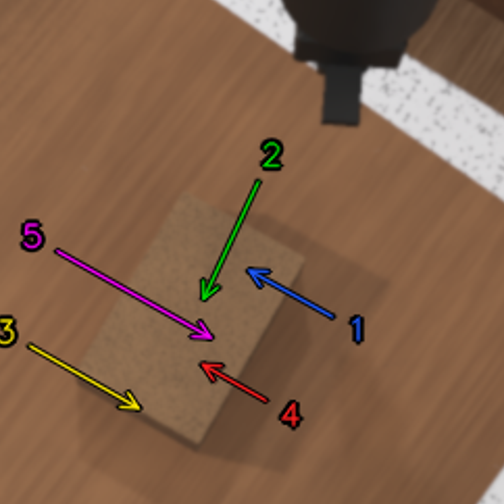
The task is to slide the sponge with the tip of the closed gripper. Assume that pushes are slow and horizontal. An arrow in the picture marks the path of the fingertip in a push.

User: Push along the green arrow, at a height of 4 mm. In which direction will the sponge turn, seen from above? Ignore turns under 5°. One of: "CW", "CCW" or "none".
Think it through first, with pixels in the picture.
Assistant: The push goes from [258, 181] to [203, 298].
In the picture, it goes mostly down.
The center of mass is at [190, 321]. Projected to the push's height, it's at [190, 326].
The push's line passes through the center of mass.
Pushing down, through the center of mass, slides it with almost no turn.
Answer: none
